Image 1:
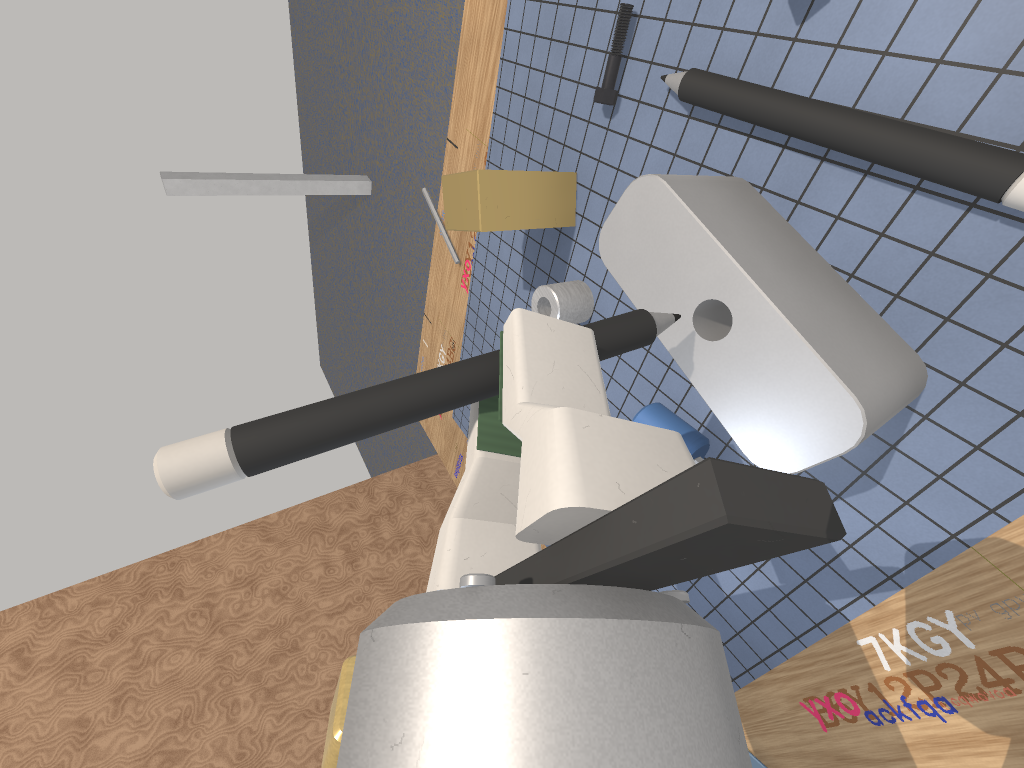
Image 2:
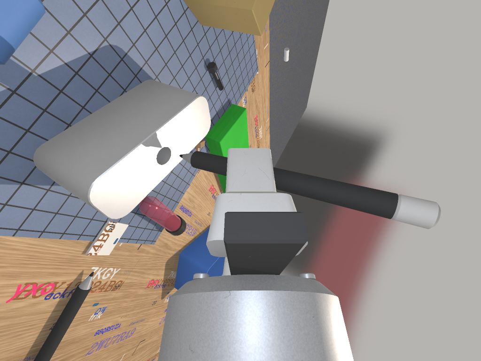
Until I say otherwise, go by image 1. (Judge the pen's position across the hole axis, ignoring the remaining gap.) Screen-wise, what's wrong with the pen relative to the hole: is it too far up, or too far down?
It's too far up on the screen.
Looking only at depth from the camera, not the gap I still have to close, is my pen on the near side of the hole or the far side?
It's on the far side.
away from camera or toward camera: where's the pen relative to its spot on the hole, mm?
away from camera, 3.1 mm
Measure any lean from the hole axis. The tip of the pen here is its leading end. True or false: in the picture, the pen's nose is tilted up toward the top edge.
True
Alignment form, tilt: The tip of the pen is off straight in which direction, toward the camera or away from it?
The tip is off straight by 11.3° toward the camera.
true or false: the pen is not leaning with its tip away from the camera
true
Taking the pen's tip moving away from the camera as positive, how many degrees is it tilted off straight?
-11.3°
